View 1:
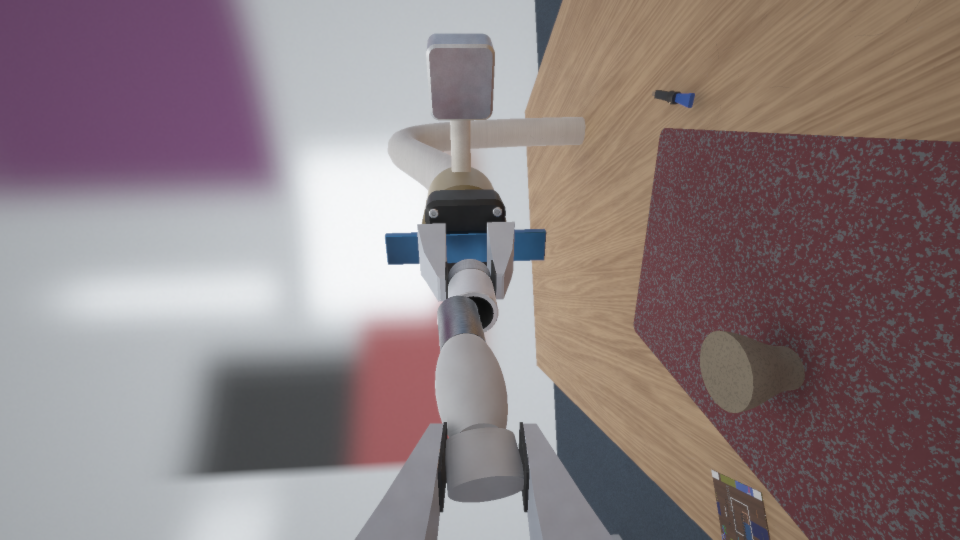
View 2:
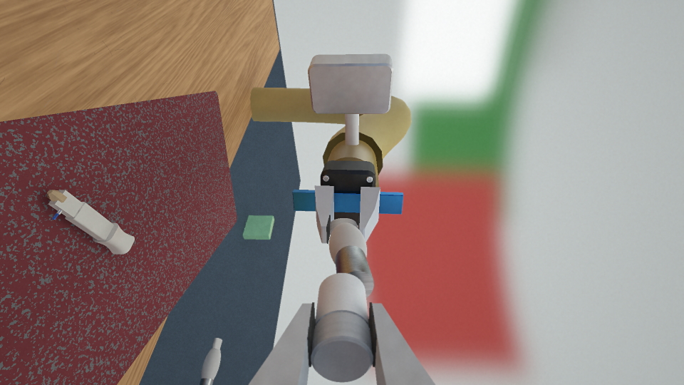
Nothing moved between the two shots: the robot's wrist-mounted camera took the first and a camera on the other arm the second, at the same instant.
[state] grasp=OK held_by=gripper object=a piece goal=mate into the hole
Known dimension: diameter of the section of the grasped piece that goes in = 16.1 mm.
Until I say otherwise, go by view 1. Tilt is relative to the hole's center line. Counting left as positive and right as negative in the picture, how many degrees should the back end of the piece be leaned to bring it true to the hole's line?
4°

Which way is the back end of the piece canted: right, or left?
It's canted right.

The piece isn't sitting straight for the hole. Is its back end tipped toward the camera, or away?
Away

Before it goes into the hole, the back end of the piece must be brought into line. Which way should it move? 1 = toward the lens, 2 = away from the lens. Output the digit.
1

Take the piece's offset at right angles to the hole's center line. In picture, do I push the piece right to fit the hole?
Yes

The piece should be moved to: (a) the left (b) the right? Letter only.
b

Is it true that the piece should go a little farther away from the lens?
Yes
